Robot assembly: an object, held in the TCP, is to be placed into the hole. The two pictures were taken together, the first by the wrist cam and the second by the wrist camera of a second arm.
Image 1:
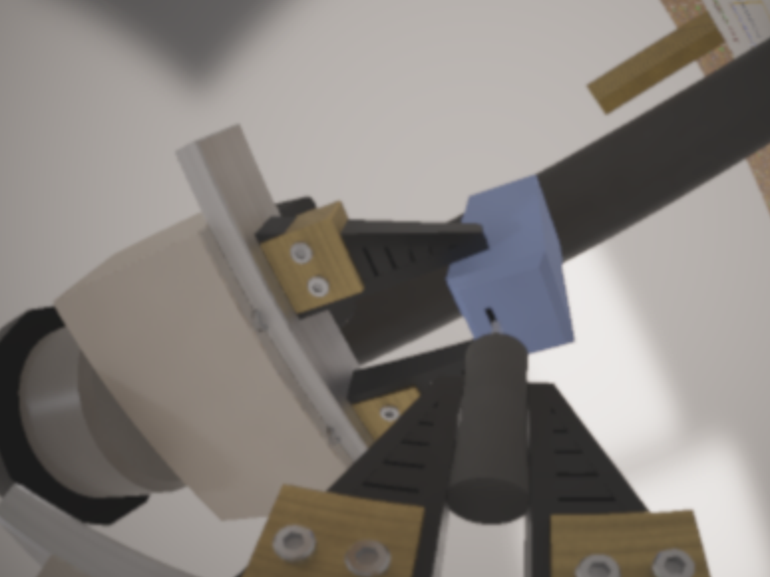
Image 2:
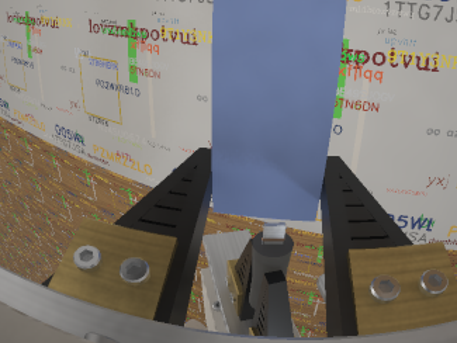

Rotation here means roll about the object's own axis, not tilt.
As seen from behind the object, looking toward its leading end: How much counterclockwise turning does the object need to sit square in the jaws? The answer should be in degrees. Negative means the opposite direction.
-14.2

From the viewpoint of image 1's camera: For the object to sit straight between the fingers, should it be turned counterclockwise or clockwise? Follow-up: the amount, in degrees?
14.2 deg clockwise

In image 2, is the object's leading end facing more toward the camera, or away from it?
toward

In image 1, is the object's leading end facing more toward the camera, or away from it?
away
